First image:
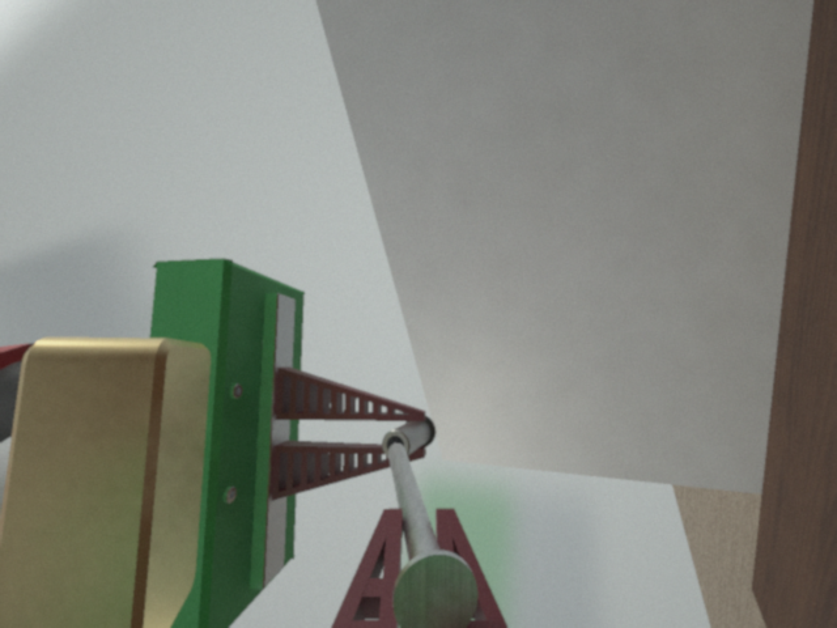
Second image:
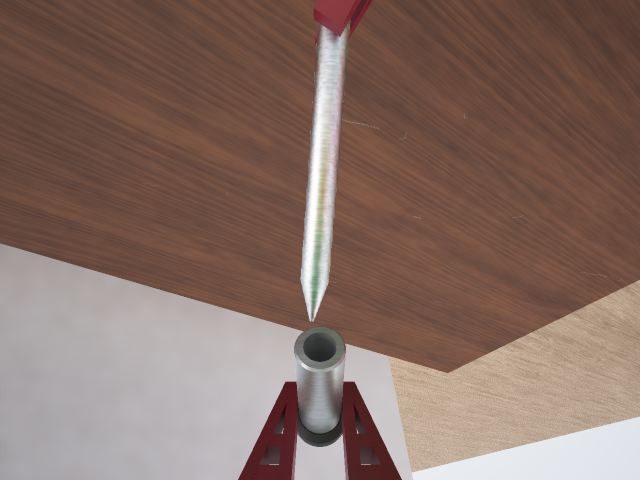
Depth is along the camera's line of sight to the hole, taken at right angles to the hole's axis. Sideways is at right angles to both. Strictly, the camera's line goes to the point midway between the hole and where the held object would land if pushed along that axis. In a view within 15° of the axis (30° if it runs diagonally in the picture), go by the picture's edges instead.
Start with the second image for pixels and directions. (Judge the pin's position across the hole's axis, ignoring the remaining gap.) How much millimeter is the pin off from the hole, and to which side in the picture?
1.5 mm to the left

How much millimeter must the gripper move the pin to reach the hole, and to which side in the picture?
1.5 mm to the right

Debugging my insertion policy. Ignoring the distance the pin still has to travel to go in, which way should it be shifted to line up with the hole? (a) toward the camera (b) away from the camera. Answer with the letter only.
a

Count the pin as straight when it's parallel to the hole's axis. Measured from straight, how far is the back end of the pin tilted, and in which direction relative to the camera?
26°, away from the camera

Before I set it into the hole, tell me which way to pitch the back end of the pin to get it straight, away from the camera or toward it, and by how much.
Toward the camera by 26°

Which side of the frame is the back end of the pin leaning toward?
Right

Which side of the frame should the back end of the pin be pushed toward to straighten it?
Left

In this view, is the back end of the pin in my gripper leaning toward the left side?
No
